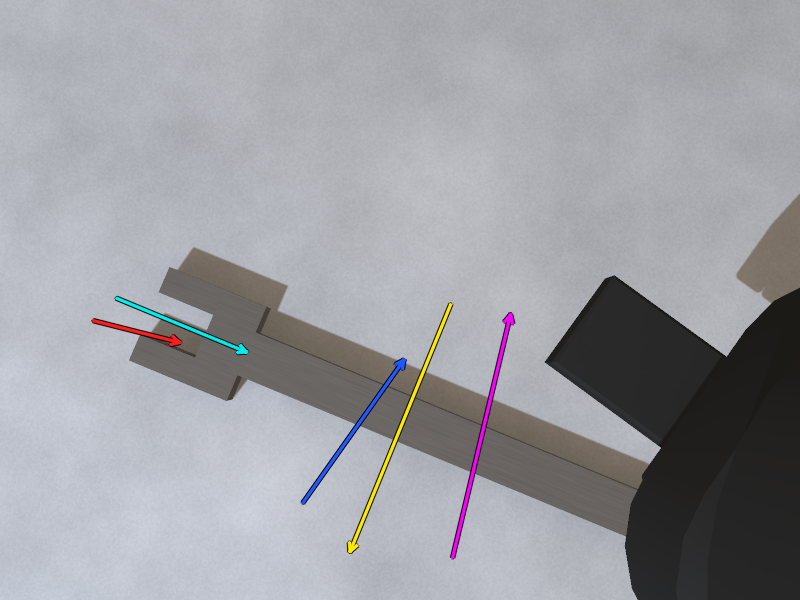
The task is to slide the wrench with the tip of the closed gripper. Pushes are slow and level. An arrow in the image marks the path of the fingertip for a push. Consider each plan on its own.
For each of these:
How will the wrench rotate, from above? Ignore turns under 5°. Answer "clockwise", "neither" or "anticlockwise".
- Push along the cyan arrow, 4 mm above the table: neither
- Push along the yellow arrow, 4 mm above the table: clockwise
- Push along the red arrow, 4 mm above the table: neither
